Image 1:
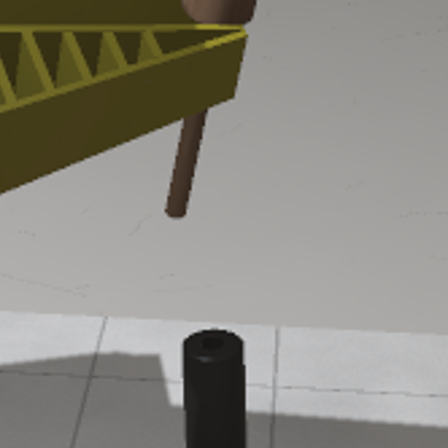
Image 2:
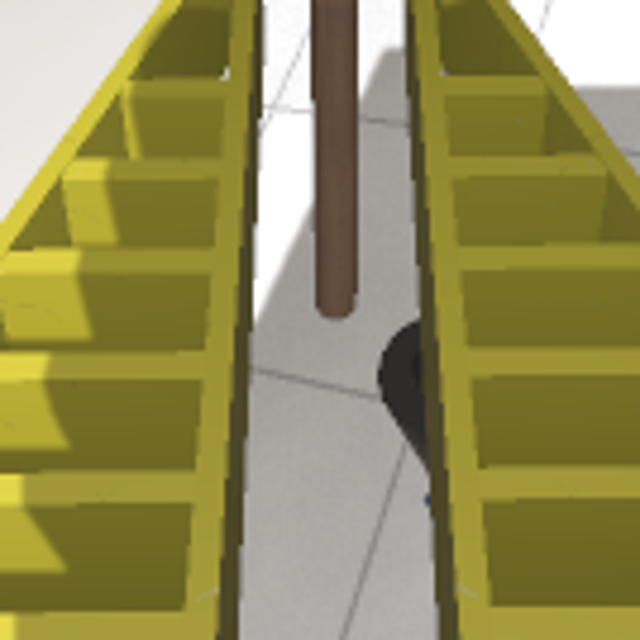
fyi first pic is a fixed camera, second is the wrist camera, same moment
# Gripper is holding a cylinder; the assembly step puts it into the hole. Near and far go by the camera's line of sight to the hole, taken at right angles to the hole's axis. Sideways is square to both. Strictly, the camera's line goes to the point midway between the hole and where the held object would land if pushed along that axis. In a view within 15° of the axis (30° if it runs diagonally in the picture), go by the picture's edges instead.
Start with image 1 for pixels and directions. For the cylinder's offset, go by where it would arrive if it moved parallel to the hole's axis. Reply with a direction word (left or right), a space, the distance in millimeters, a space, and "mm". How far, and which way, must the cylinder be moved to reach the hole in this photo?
right 7 mm

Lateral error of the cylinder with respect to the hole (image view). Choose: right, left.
Left

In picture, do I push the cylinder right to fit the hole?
Yes

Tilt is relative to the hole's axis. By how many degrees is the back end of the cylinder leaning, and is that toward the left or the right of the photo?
11.0°, toward the right.

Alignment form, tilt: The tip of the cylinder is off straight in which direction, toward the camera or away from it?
The tip is off straight by 14.4° away from the camera.
